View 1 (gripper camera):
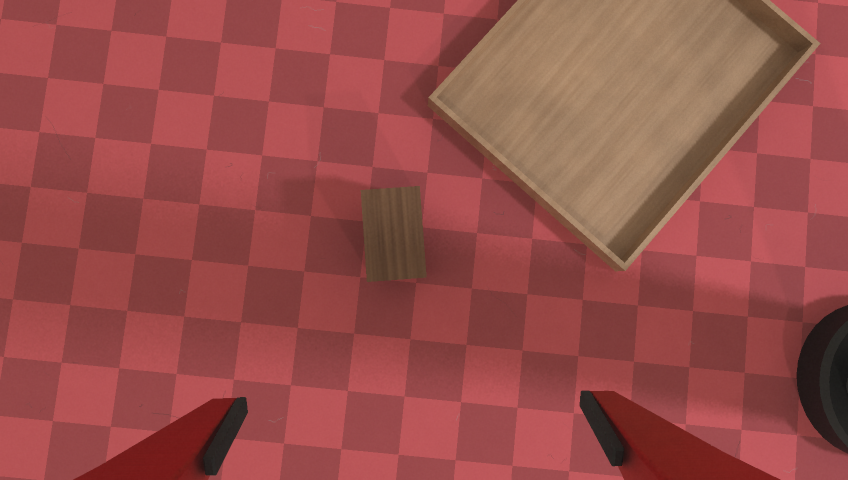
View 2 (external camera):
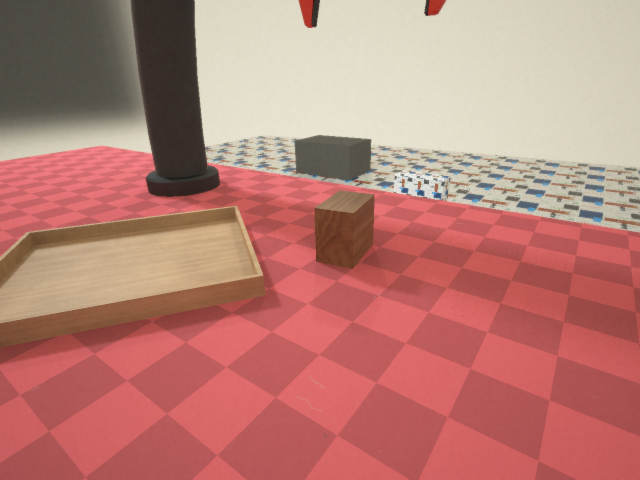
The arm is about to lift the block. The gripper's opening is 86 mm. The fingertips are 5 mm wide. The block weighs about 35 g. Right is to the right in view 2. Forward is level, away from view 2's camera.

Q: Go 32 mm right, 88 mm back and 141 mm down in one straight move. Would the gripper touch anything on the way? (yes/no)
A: yes
